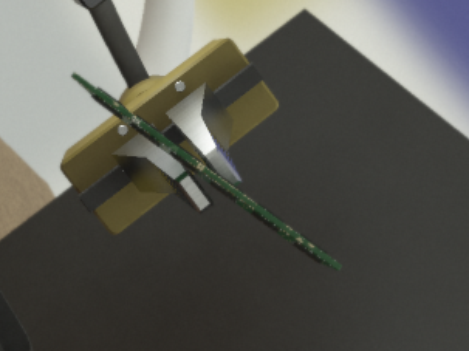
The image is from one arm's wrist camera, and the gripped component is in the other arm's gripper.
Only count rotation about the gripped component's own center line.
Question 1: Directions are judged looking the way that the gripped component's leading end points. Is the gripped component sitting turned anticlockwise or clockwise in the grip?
Clockwise
